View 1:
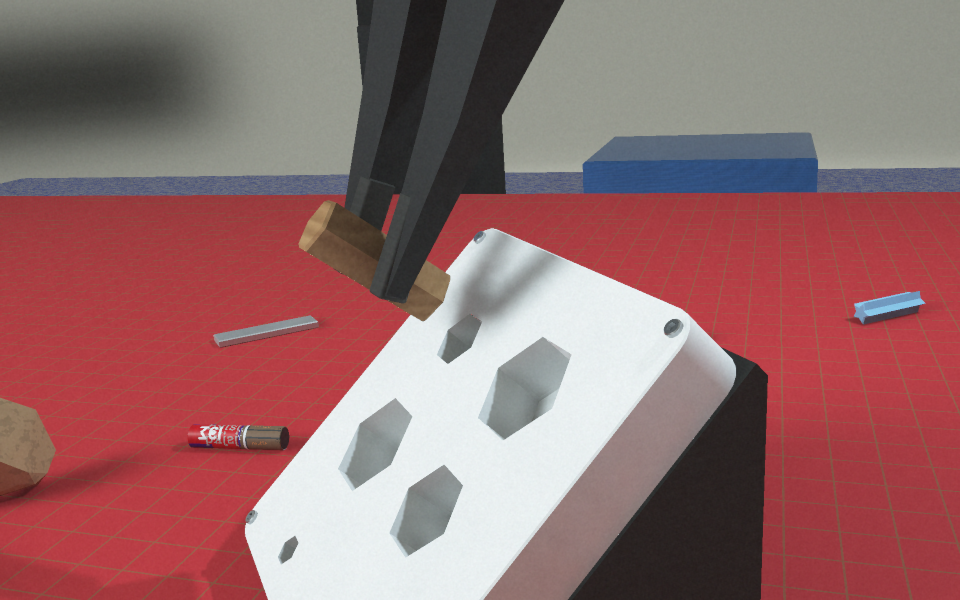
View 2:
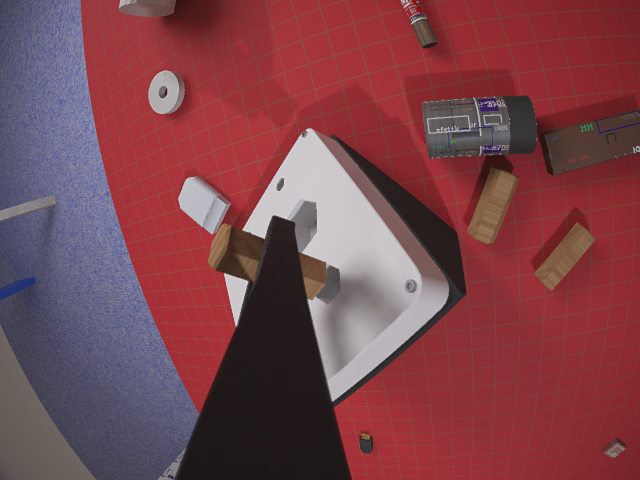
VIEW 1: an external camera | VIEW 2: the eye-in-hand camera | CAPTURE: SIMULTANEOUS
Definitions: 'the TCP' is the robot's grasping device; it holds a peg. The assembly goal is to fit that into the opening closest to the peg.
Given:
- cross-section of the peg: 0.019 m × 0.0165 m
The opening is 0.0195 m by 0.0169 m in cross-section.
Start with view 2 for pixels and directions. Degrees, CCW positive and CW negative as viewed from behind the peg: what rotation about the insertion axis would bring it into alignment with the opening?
-3.4°

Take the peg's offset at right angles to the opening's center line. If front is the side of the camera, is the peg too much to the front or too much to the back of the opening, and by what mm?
Too much to the front, 7 mm.

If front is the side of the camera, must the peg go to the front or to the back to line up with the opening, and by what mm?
To the back, 7 mm.

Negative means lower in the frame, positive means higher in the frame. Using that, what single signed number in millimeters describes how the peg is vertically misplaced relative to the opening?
+1 mm

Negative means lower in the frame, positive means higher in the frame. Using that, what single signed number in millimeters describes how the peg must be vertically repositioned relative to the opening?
-1 mm

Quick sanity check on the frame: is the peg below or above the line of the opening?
Above

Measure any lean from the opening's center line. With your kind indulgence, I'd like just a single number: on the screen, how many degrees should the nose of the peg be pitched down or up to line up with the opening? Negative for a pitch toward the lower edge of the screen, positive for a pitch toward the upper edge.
+6.8°

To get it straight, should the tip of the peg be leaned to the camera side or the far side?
Lean it 4.0° to the far side.

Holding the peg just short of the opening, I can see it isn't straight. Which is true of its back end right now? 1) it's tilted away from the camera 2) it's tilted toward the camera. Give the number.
1
